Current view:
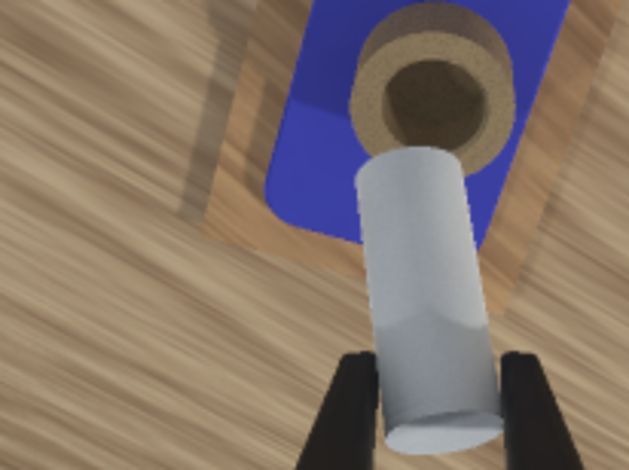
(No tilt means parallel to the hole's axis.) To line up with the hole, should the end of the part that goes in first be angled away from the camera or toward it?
away
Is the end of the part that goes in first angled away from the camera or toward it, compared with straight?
toward
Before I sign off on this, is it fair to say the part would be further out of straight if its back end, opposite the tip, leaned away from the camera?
Yes
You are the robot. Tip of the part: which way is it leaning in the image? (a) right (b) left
b
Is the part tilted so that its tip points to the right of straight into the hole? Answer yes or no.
no
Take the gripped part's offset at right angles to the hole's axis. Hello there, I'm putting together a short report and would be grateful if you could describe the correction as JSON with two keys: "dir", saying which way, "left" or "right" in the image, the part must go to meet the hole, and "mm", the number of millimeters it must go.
{"dir": "right", "mm": 3.6}
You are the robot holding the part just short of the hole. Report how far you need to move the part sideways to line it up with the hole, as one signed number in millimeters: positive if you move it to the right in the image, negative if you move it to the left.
+3.6 mm
